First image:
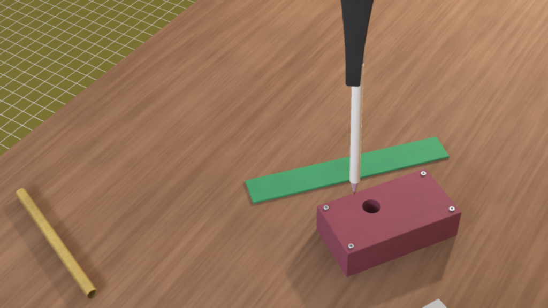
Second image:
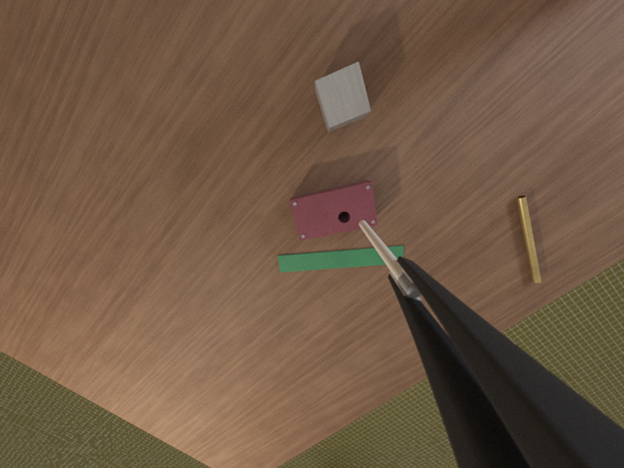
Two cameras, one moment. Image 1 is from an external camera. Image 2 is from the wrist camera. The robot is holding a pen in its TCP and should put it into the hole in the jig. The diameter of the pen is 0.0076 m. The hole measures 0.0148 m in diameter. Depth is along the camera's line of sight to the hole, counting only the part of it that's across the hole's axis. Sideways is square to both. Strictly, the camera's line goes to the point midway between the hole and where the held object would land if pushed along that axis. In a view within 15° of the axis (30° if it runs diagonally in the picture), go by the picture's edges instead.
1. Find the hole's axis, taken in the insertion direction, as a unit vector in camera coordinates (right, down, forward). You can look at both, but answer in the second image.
[0.04, -0.32, 0.95]
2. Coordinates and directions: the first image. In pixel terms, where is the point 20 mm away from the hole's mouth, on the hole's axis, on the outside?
[372, 189]
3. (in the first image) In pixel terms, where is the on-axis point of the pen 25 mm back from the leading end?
[354, 171]
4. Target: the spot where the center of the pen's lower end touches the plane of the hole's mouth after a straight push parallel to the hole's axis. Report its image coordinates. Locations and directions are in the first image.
[353, 211]
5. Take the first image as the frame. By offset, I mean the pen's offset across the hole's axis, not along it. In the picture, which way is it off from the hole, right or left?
left
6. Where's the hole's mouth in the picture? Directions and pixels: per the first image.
[371, 206]
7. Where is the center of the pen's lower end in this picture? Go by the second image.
[359, 219]
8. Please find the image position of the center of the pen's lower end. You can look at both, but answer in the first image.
[354, 194]
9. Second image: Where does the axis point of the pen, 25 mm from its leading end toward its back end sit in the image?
[364, 226]
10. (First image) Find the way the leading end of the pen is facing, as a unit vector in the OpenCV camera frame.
[0.05, 0.71, 0.70]
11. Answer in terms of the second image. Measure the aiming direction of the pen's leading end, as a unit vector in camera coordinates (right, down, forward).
[0.01, -0.32, 0.95]
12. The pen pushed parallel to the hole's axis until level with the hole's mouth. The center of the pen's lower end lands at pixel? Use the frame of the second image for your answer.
[356, 215]
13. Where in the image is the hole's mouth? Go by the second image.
[344, 217]
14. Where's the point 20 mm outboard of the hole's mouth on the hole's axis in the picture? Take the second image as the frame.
[346, 221]
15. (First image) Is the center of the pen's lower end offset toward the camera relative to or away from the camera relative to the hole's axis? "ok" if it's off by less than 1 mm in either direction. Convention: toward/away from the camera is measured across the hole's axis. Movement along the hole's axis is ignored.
Toward
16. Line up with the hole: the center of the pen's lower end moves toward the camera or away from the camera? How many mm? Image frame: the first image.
6.8 mm away
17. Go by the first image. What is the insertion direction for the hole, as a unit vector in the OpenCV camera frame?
[0.03, 0.71, 0.70]
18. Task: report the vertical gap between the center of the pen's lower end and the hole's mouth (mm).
19.5
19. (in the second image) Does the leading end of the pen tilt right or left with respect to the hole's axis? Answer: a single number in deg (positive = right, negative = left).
-0.9
